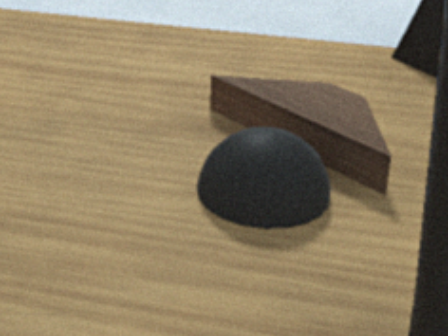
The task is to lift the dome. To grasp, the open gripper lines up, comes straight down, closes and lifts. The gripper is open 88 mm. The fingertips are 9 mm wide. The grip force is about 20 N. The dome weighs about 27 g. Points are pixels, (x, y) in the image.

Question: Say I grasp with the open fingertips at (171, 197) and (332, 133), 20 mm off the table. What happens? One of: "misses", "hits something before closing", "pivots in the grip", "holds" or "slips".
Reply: slips
